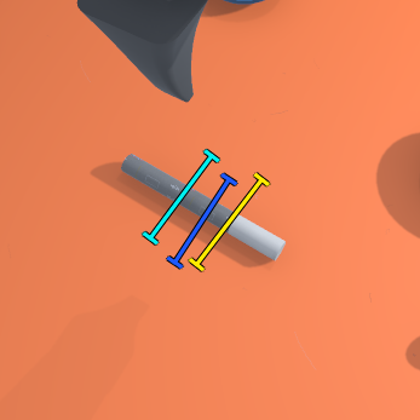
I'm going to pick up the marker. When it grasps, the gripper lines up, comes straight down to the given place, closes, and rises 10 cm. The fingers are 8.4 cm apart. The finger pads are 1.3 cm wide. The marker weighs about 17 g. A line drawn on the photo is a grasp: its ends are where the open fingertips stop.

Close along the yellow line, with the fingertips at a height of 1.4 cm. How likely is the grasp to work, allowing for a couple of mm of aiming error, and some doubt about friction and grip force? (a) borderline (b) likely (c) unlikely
c
